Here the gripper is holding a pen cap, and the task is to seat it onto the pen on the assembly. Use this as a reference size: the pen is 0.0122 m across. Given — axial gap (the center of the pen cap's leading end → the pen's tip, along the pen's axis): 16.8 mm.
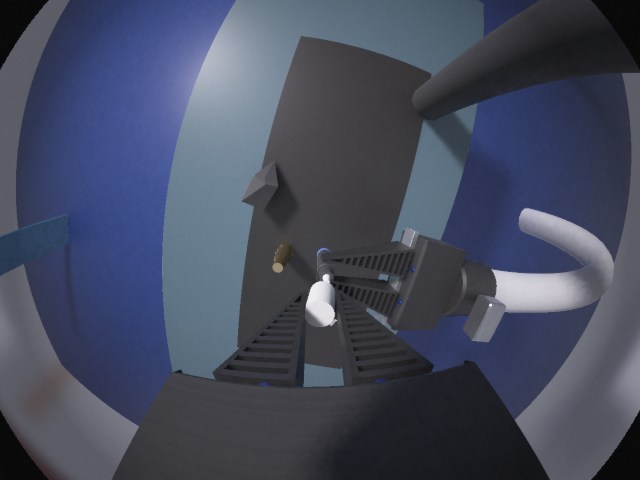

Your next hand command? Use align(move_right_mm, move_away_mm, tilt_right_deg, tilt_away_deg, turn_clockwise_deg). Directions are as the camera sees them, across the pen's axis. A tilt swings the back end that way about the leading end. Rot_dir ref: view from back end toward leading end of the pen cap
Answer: align(3.7, -0.4, 5, 2, 0)
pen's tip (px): (327, 282)
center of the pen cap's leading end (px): (322, 292)
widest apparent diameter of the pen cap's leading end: 25 px
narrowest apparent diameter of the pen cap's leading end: 22 px
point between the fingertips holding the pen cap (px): (320, 297)
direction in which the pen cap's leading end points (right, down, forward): [0.07, -0.17, 0.98]
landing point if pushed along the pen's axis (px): (322, 283)
